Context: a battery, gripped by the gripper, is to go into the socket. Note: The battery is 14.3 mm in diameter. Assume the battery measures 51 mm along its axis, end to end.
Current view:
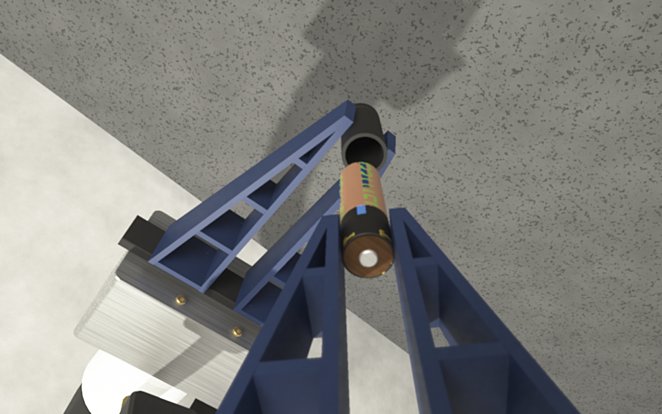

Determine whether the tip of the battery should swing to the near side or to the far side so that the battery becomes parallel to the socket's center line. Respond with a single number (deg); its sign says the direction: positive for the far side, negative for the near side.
-1
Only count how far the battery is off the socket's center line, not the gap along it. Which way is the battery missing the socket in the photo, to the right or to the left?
It's missing it to the left.
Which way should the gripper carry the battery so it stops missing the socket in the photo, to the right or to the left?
It should carry it to the right.
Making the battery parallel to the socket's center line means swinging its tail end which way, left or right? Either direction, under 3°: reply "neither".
neither
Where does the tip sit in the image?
(359, 180)
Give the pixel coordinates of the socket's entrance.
(364, 154)
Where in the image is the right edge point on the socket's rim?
(383, 152)
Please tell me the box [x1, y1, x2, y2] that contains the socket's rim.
[345, 136, 383, 172]
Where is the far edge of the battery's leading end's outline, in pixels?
(361, 198)
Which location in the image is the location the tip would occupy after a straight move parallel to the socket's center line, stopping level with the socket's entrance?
(357, 154)
